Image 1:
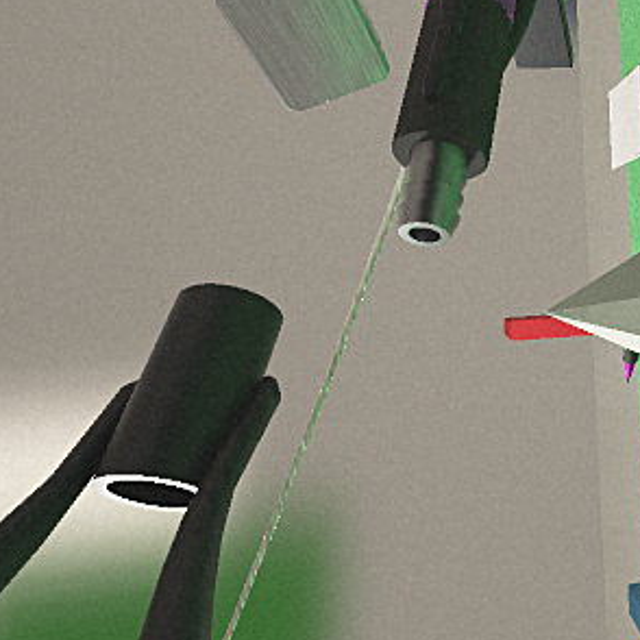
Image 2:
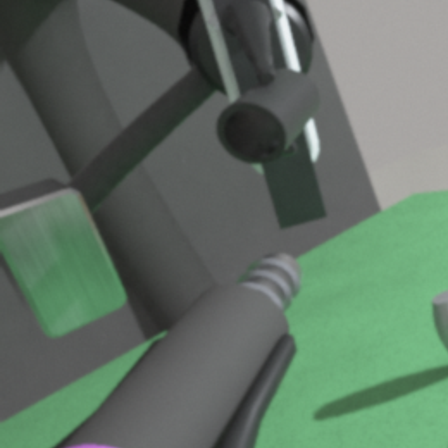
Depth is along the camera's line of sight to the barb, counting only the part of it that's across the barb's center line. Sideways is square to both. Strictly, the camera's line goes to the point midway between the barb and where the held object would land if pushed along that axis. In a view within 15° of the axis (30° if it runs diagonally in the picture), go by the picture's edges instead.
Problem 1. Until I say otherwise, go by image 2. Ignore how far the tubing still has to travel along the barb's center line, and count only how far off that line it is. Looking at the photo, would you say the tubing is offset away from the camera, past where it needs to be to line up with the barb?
No

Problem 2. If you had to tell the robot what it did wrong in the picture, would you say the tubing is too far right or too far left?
I'd say it's too far left.

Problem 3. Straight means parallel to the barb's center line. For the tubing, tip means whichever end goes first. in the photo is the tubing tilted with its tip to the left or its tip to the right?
right

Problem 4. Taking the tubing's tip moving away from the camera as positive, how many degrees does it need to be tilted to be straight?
5.3°

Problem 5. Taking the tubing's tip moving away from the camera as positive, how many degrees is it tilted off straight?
-5.3°

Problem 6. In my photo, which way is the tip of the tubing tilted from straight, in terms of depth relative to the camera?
Toward the camera
